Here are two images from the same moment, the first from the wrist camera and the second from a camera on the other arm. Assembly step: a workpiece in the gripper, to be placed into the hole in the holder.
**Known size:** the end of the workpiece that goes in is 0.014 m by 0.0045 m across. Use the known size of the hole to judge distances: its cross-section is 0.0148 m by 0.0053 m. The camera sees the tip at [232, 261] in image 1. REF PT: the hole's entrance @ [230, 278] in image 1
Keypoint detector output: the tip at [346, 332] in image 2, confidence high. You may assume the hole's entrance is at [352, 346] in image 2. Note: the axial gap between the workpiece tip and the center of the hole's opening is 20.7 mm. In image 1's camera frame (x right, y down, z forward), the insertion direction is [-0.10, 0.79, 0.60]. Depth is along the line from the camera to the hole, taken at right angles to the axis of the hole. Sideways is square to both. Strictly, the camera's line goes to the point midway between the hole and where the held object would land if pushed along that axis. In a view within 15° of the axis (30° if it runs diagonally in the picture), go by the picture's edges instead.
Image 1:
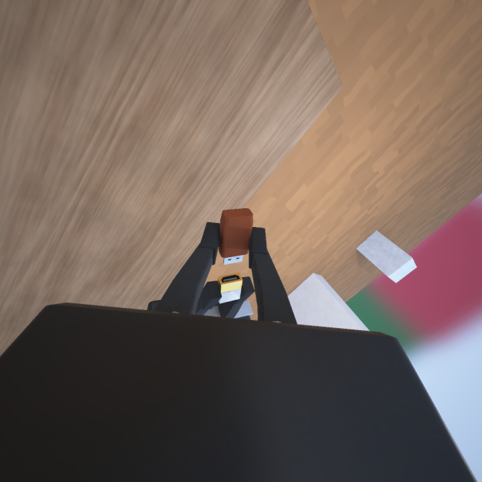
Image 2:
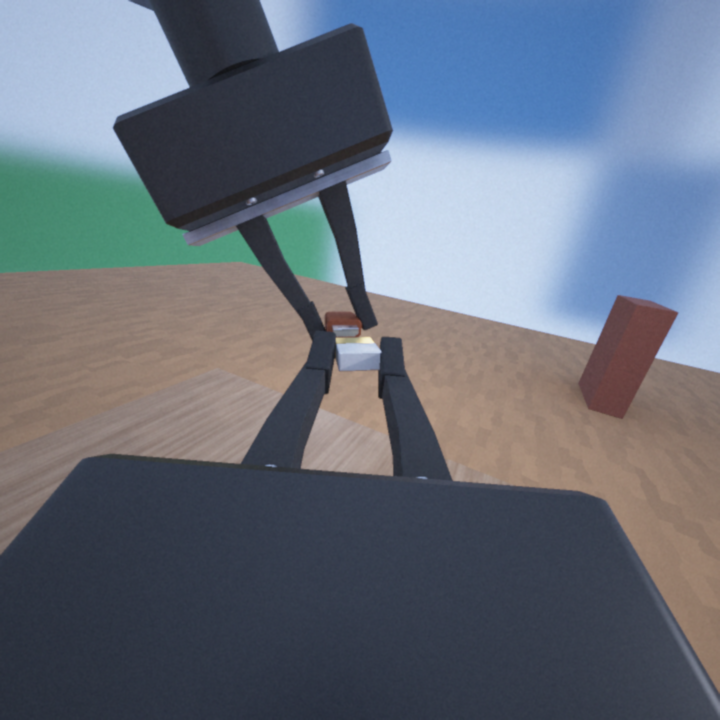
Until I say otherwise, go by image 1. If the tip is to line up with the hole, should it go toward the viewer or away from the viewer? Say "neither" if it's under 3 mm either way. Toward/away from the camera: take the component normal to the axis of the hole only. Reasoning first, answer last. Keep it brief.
Image 1: tip at [232, 261], hole at [230, 278]
Image 2: tip at [346, 332], hole at [352, 346]
Let g be the gap along the axis, d the offset away from image 1's camera, and s the offset to the right in image 1
s ≈ 0.0 mm
In image 1 it looks 12.4 mm out along the axis: 0.68 g + 0.73 d = 12.4
In image 2 it looks 8.4 mm out along the axis: 0.3 g - 0.95 d - 0.06 s = 8.4
Solving: g = 20.7 mm, d = -2.3 mm
=> neither
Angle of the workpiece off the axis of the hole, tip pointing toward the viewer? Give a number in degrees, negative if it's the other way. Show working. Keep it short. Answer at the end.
If it were straight, the workpiece would be seen about 47° from end-on
It's seen about 47° from end-on
Its tail end leans 47 - 47 = 0°
=> 0
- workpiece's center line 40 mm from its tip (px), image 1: [237, 213]
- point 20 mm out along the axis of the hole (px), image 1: [232, 259]
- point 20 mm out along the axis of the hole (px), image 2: [347, 336]
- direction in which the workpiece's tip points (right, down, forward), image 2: [0.15, 0.31, -0.94]
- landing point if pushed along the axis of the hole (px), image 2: [350, 342]
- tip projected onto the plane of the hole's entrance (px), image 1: [230, 280]
